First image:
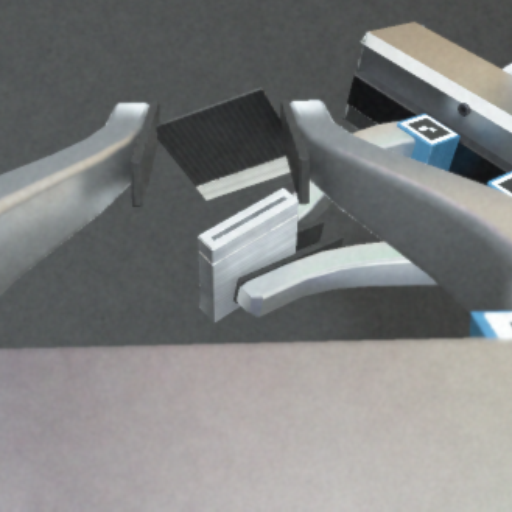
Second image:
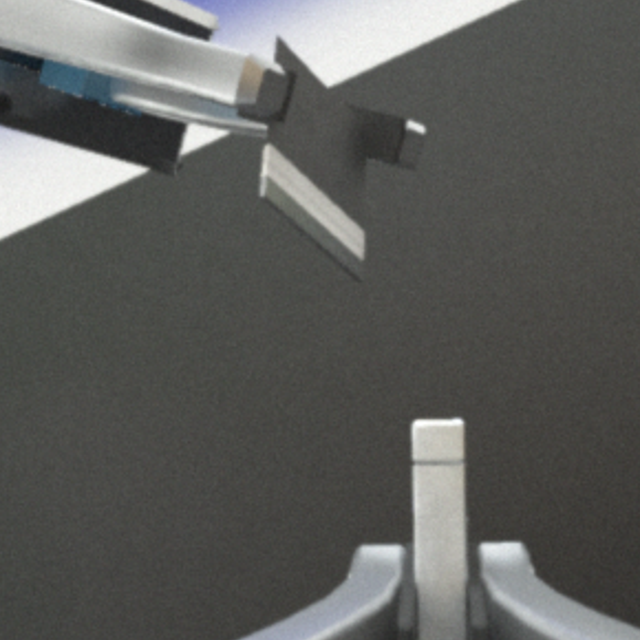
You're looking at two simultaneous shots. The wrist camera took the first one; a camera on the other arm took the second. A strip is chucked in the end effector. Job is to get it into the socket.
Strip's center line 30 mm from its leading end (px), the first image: (211,117)
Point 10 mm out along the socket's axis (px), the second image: (437,358)
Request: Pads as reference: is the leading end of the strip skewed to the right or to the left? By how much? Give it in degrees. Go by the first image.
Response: Right, 21 deg
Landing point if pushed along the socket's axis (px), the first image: (259,281)
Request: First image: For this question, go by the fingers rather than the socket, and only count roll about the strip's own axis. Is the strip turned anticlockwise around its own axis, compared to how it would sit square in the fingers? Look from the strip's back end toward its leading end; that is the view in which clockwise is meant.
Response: Yes
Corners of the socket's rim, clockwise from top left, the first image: (210,236), (282,195), (286,198), (214,240)
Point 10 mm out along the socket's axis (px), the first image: (250,189)
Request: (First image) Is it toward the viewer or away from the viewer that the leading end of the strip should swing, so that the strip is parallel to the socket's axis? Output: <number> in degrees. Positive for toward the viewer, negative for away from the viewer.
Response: 17
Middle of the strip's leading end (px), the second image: (313,241)
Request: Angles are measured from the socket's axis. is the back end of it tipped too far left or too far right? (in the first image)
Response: left
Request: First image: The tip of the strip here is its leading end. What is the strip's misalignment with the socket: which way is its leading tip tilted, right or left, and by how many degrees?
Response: Right, 20 degrees
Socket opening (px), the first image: (249,217)
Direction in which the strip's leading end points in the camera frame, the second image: [0.03, 0.87, -0.50]
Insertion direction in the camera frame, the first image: [-0.01, 0.84, 0.54]
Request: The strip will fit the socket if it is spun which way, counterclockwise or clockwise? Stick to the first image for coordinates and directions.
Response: counterclockwise
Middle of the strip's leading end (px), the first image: (262,190)
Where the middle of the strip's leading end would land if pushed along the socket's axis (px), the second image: (315,436)
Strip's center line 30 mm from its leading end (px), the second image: (322,98)
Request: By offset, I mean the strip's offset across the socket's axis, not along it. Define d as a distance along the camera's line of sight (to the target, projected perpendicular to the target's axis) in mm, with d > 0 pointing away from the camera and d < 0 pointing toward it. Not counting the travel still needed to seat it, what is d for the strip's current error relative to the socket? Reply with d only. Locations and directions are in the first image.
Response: -22
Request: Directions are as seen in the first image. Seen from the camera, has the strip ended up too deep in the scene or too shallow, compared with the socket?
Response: Too shallow
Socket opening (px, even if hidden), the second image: (438,429)
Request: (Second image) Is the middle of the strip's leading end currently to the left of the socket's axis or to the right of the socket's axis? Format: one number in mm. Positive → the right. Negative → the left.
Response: -18
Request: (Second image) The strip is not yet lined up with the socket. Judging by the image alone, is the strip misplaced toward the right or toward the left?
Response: Toward the left
